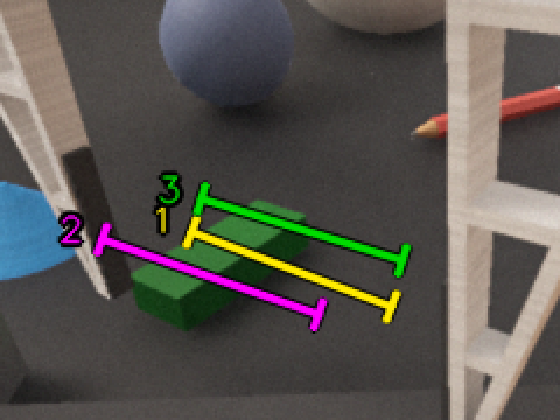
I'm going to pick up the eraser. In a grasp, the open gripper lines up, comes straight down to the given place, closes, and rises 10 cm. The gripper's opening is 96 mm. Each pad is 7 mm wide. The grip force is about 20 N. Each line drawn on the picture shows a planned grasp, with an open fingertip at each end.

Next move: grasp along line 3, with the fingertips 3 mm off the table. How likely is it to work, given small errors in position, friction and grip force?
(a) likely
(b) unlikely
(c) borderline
b
